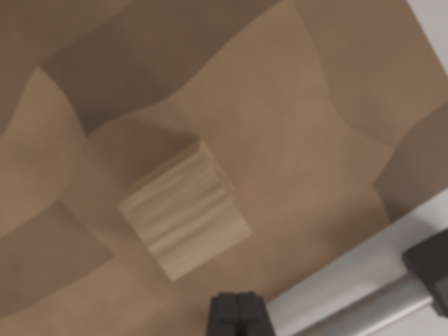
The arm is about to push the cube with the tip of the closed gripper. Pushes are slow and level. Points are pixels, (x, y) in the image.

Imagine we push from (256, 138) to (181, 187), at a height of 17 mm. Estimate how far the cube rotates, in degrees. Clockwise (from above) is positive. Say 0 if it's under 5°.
-49
